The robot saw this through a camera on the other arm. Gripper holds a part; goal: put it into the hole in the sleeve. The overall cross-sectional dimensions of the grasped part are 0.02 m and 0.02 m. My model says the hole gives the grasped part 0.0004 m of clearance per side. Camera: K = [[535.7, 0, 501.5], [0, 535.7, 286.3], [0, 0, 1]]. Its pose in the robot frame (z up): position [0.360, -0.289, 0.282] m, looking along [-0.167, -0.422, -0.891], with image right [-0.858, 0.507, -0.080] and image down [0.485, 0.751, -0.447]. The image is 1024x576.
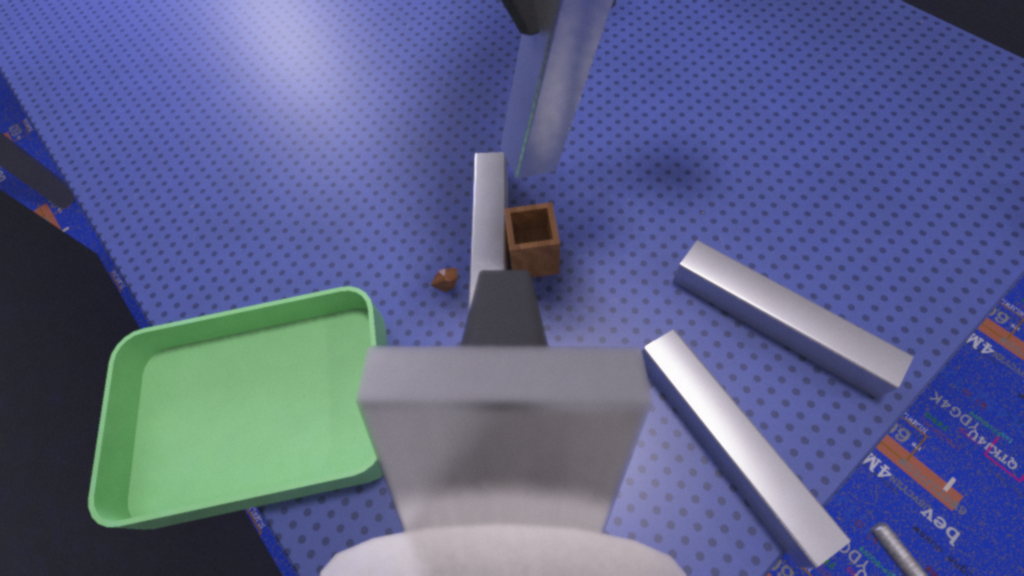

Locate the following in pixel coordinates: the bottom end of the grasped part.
(528, 157)
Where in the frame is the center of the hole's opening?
(531, 225)
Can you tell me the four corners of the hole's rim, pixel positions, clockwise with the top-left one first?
(510, 212), (547, 207), (553, 239), (514, 244)
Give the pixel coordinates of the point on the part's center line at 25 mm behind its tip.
(539, 115)
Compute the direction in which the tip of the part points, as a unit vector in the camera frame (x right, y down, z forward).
[-0.13, 0.47, 0.87]
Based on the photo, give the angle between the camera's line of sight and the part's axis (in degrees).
43.1
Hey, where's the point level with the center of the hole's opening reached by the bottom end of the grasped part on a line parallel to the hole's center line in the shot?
(532, 230)
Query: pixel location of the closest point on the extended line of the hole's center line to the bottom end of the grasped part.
(527, 151)
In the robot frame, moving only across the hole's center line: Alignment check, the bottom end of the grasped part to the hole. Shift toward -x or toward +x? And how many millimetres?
1.2 mm -x
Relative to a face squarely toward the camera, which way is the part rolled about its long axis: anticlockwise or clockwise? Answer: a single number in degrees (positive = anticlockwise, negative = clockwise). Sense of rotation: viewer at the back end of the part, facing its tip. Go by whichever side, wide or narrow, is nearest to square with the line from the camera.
33.5
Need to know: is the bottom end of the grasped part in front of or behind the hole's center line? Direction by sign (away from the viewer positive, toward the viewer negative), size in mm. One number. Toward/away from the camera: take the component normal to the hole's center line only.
-3.3
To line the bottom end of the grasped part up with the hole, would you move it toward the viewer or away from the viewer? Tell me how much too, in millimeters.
3.3 mm away
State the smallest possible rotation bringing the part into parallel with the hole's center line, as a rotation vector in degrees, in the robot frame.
[5, 11, 0]
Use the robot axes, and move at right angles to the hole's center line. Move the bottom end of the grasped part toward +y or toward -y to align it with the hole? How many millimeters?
3.1 mm -y
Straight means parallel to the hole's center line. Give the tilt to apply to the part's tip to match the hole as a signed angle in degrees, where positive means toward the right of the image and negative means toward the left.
+12.3°
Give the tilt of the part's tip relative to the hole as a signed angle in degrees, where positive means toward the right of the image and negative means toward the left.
-12.3°
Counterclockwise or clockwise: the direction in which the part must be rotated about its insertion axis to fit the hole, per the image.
clockwise
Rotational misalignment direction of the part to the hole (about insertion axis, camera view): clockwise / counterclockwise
counterclockwise
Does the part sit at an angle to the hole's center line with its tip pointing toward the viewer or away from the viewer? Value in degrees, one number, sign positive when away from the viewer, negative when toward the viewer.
-1.4
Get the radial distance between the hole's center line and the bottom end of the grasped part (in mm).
3.3
